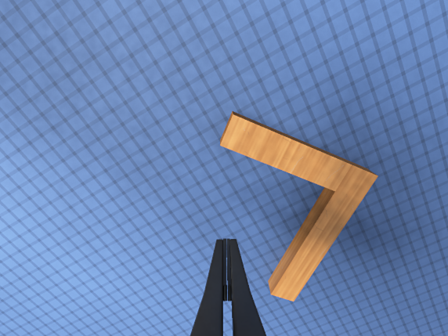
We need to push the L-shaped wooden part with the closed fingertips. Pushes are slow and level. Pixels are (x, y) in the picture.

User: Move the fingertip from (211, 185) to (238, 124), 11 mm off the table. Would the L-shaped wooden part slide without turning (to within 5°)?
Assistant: No.
